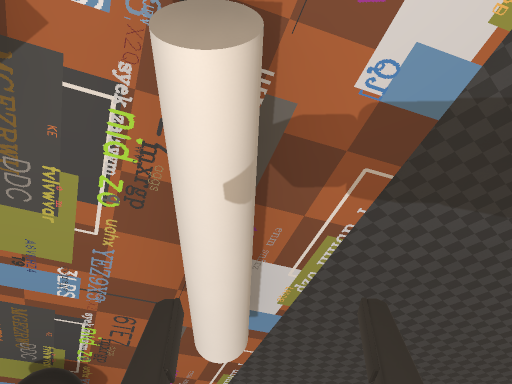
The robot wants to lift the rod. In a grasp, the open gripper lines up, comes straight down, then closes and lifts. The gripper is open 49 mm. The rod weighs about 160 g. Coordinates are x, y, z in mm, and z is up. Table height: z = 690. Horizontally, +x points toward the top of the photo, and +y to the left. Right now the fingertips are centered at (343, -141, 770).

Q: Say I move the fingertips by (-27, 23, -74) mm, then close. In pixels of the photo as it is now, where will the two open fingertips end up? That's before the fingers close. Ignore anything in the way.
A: (160, 187) and (270, 185)

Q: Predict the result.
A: It's held firmly, and lifts cleanly.
